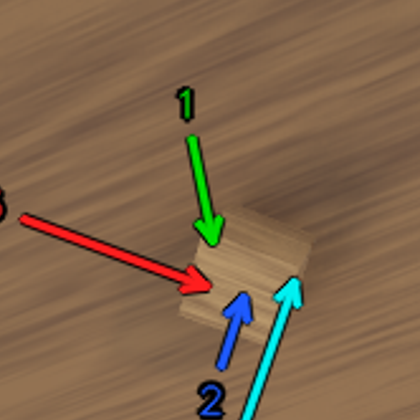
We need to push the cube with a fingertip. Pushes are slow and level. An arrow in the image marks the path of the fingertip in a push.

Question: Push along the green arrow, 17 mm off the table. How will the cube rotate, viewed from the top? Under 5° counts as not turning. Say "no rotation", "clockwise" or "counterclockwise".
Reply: counterclockwise
